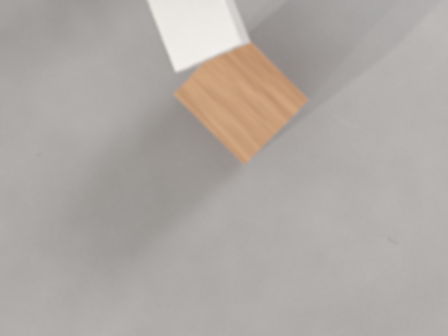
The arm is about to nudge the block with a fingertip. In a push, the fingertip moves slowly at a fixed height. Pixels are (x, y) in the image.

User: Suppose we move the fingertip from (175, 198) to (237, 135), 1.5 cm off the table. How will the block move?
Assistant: It slides, and turns counterclockwise by about 5° (seen from above).
